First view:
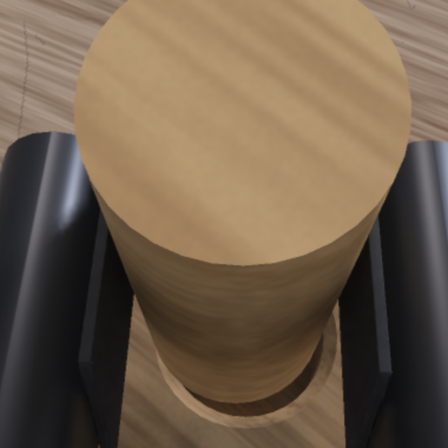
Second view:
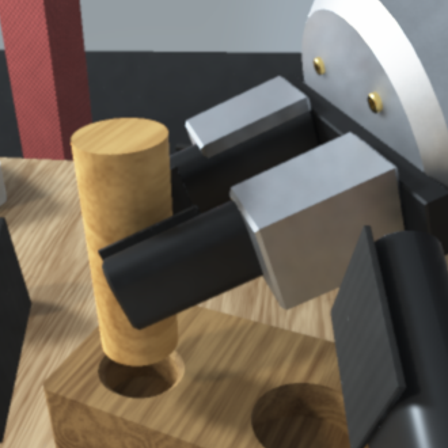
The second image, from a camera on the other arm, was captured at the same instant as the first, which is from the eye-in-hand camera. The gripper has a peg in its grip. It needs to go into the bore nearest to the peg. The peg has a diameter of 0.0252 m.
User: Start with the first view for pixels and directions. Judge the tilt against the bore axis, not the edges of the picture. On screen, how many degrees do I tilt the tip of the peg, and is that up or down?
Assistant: 2°, up
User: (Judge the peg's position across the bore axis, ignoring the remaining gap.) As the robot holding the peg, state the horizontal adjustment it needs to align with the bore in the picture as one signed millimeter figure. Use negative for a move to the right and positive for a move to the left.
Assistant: -2.1 mm
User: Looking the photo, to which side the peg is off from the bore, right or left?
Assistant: Left
